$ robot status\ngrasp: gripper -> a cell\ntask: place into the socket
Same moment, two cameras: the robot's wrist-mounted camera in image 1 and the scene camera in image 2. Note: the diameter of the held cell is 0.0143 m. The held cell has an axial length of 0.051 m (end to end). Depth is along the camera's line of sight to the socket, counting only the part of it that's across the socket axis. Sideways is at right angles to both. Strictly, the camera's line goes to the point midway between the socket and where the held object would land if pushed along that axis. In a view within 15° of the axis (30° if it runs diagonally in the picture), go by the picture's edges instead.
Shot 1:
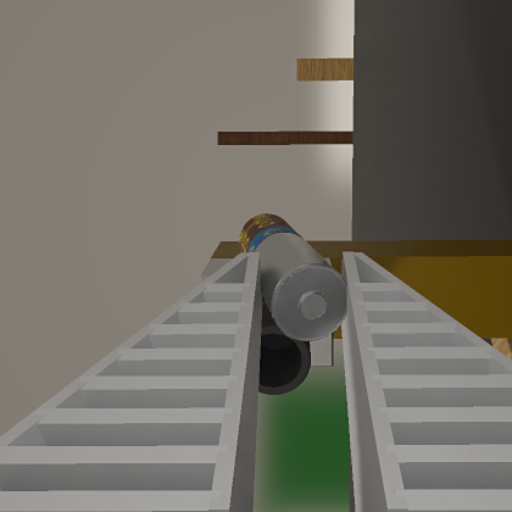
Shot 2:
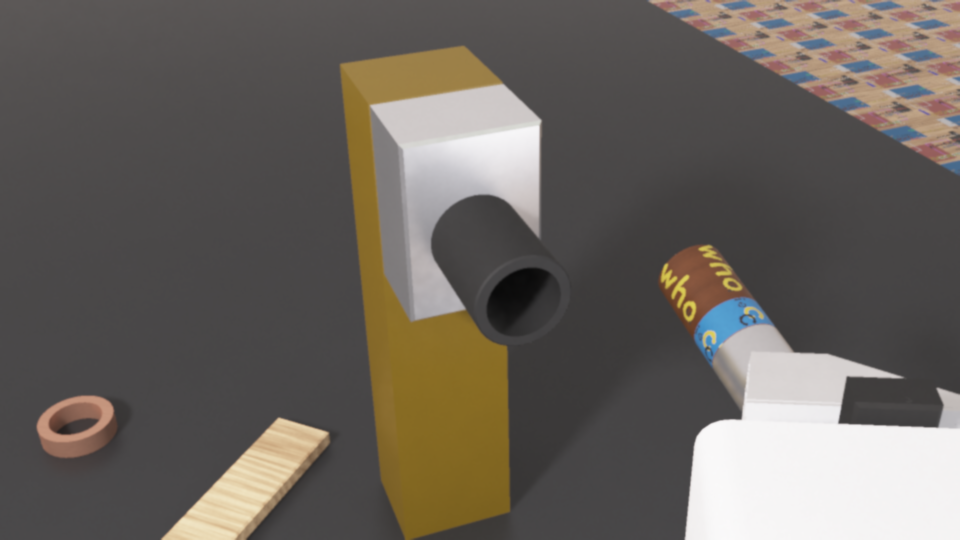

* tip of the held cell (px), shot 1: [265, 239]
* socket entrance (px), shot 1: [273, 360]
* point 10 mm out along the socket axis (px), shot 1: [271, 377]
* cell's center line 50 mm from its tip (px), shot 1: [311, 303]
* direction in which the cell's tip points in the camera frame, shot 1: [-0.21, -0.18, 0.96]
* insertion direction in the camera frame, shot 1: [0.00, -0.17, 0.99]
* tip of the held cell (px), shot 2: [688, 270]
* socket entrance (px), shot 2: [524, 302]
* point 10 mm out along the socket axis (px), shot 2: [543, 328]
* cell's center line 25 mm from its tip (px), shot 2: [748, 354]
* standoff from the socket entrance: 3.3 mm
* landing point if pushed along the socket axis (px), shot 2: [681, 262]
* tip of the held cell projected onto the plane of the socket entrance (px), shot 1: [266, 237]
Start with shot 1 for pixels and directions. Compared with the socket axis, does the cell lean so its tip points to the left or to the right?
left
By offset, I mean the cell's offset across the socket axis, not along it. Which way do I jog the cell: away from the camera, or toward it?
away
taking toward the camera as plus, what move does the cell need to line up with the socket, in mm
-35.1 mm
